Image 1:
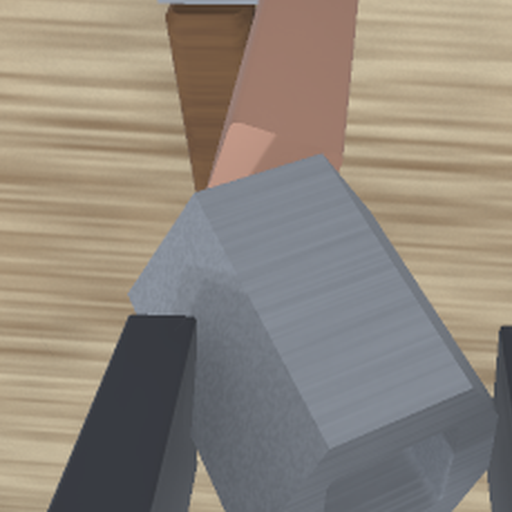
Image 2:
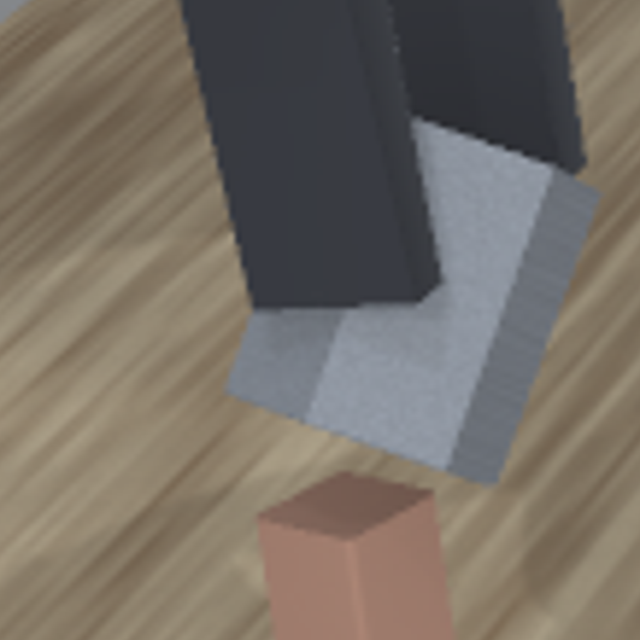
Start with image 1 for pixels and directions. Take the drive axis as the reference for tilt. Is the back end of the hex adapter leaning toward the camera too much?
No
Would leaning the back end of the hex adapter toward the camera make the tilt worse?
No
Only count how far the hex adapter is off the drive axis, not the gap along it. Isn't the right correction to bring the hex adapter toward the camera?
Yes
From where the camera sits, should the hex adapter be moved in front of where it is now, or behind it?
in front
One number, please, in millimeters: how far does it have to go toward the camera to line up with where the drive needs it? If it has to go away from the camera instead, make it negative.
+3.2 mm
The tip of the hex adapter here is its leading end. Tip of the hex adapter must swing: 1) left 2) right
2
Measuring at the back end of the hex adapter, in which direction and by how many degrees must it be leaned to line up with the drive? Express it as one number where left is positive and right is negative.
+32°
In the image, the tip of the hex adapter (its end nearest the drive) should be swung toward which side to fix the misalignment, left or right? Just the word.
right
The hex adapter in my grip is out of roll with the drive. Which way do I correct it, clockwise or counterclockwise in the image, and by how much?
Clockwise, by 17°.
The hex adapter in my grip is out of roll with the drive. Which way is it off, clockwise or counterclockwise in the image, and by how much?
Counterclockwise, by 17°.
